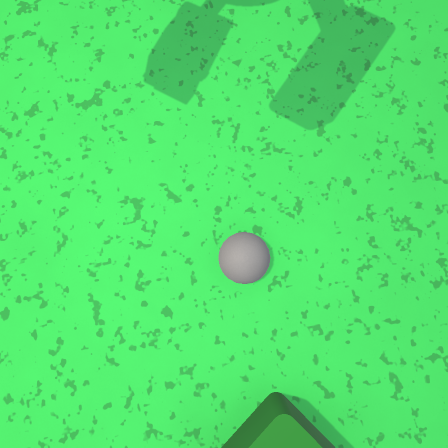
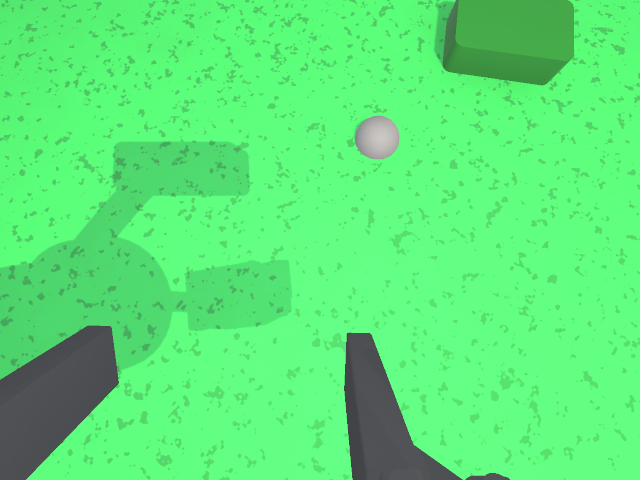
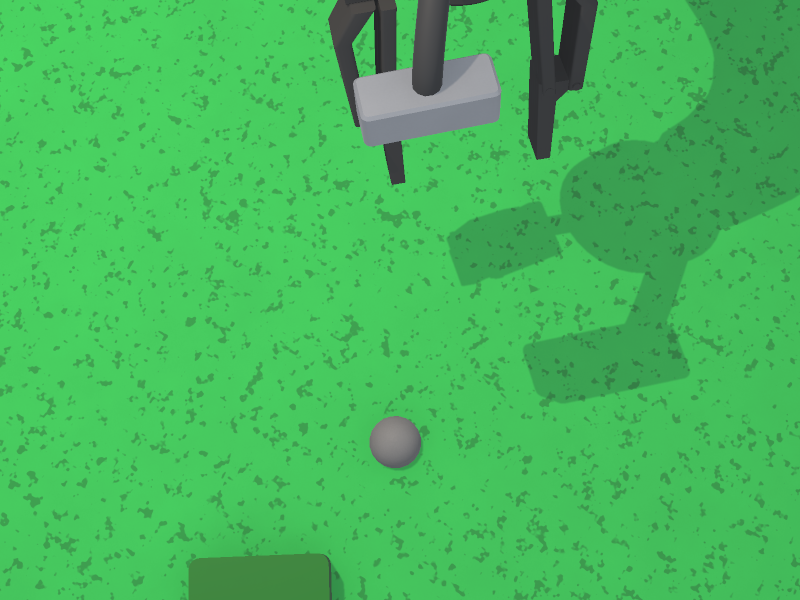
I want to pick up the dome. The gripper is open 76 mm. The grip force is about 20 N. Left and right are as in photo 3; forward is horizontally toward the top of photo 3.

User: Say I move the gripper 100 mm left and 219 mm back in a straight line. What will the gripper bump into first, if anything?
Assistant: Nothing
